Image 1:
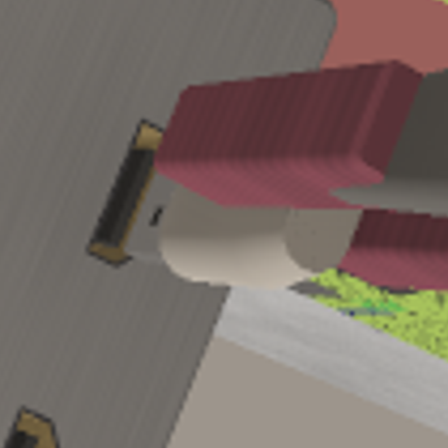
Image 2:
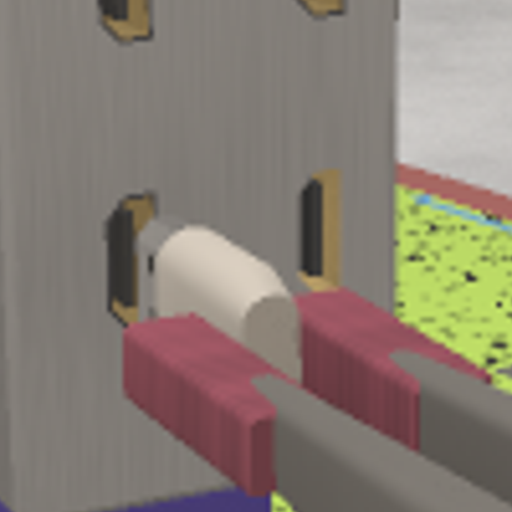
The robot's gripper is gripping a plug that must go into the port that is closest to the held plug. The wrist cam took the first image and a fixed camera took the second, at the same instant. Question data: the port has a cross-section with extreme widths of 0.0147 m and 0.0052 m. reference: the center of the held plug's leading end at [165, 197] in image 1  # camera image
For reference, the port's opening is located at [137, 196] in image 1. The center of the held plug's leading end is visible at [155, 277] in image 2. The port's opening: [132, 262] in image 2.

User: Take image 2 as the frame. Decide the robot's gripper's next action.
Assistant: It's lined up and straight, so push it straight in.
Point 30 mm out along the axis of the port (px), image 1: [298, 198]
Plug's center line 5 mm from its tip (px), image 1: [190, 197]
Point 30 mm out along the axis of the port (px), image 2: [249, 341]
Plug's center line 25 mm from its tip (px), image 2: [255, 345]
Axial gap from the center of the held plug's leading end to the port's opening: 6.3 mm
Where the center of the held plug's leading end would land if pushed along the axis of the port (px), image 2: [133, 262]
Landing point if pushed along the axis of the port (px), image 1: [136, 197]
